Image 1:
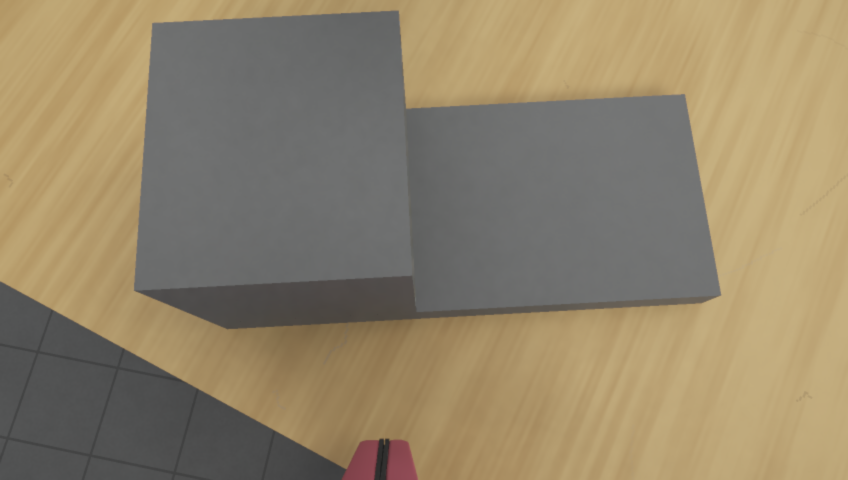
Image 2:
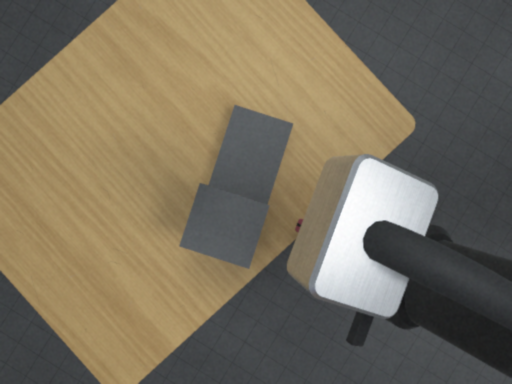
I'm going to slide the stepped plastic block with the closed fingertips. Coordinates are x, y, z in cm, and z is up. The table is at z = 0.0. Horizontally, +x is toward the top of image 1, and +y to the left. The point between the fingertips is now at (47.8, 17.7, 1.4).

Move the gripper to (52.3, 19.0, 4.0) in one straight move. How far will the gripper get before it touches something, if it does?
About 3.4 cm

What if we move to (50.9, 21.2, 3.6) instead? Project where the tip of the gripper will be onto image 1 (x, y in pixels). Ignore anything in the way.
(214, 294)

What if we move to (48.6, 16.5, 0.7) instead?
(439, 411)

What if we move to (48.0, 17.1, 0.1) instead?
(412, 437)
